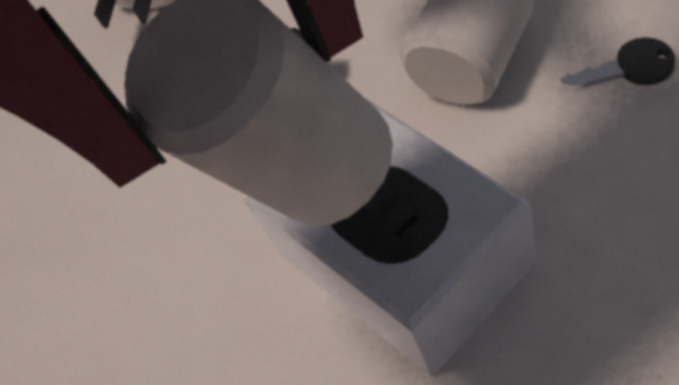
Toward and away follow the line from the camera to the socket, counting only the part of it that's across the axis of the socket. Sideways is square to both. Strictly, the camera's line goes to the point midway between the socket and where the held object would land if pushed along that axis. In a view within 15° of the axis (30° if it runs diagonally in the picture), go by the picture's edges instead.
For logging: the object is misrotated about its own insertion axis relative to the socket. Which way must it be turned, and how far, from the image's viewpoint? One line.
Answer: counterclockwise 10 degrees
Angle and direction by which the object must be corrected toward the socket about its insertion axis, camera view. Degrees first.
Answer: 10° counterclockwise
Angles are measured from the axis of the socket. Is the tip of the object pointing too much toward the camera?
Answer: No
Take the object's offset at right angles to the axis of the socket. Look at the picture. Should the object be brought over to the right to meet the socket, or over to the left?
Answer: right
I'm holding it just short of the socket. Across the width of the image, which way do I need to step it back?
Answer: To the right.
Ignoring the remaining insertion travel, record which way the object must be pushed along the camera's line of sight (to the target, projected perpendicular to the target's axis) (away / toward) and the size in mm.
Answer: Toward, 1.0 mm
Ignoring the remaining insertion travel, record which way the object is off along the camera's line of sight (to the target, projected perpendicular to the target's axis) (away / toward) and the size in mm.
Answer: Away, 1.0 mm
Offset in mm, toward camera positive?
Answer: -1.0 mm
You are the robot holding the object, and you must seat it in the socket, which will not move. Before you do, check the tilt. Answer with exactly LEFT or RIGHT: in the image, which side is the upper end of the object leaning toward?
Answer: LEFT
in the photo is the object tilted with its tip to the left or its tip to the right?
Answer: right
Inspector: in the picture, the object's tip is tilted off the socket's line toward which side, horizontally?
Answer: Right
